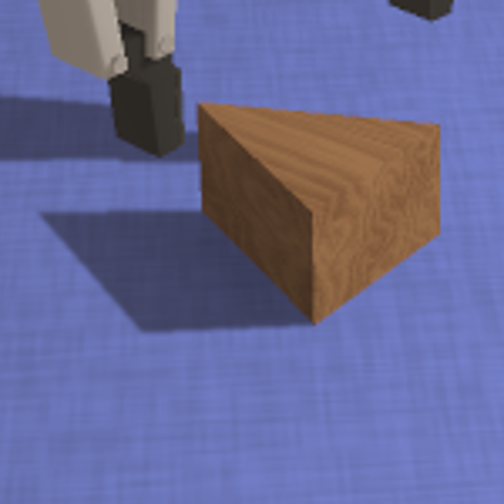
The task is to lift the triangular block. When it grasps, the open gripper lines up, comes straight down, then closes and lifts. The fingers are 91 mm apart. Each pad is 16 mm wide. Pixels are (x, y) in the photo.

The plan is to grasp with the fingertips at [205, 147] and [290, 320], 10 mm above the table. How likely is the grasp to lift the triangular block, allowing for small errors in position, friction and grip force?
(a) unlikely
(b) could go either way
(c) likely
b
